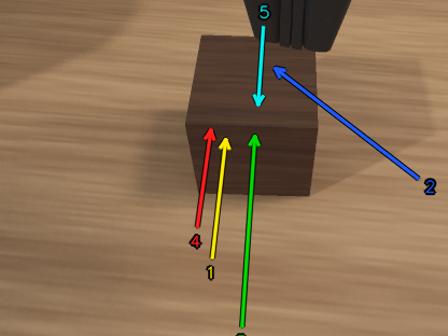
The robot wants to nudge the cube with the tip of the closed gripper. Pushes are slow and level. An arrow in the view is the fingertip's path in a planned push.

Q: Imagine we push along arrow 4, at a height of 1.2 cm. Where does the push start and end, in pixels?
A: From (197, 226) to (210, 130)

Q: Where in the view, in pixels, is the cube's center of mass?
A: (256, 116)

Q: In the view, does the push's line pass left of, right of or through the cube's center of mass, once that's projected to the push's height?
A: Left of it

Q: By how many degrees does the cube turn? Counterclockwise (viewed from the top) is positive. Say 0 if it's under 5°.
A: -34
